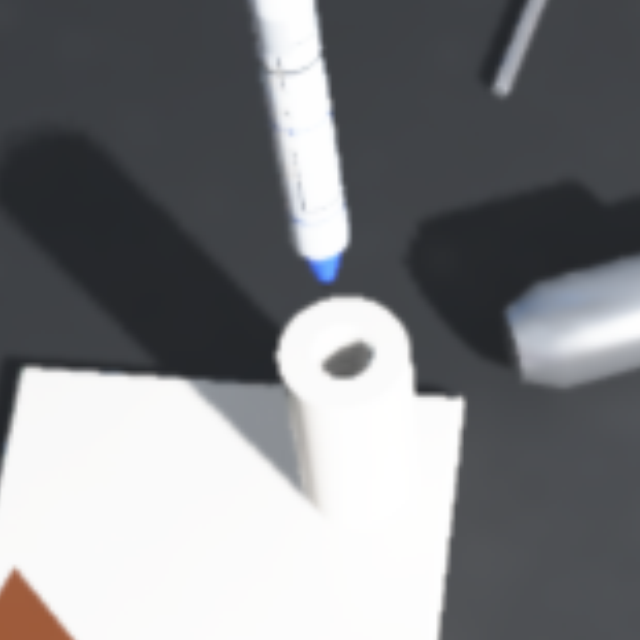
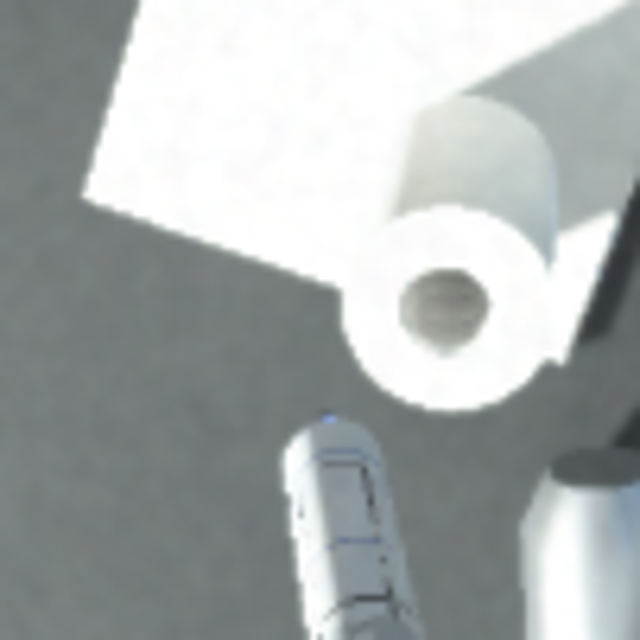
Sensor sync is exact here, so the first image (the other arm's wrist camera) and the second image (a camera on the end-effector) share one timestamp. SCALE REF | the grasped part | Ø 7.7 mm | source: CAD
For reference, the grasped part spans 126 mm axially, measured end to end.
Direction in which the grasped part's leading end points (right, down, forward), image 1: [0.07, 0.52, 0.85]
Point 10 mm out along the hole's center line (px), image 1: [339, 317]

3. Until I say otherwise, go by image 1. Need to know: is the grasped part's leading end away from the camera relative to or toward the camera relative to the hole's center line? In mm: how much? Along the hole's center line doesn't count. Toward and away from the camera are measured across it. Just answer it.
9.1 mm toward

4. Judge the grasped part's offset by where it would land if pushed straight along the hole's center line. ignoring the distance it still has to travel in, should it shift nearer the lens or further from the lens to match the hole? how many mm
further from the lens, 9.1 mm
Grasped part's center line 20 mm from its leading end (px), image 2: [343, 515]
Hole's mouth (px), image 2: [449, 309]
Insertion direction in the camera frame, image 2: [0.01, -0.40, 0.92]
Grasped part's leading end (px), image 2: [325, 416]
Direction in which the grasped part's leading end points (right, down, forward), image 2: [-0.15, -0.40, 0.91]

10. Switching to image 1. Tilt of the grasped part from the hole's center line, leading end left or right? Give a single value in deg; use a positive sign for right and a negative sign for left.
+1
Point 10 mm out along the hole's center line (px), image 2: [444, 348]
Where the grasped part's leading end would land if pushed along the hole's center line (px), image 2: [355, 289]

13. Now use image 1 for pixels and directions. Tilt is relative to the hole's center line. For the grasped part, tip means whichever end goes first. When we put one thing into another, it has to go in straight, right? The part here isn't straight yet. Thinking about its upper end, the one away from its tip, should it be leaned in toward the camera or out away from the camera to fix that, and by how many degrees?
In toward the camera, 9 degrees.

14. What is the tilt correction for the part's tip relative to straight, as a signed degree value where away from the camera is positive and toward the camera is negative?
+9°
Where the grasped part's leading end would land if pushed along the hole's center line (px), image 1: [344, 404]
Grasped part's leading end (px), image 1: [327, 287]
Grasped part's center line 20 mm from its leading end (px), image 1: [310, 182]
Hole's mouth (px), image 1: [343, 353]

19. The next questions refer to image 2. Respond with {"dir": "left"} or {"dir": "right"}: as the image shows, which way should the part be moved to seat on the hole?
{"dir": "right"}
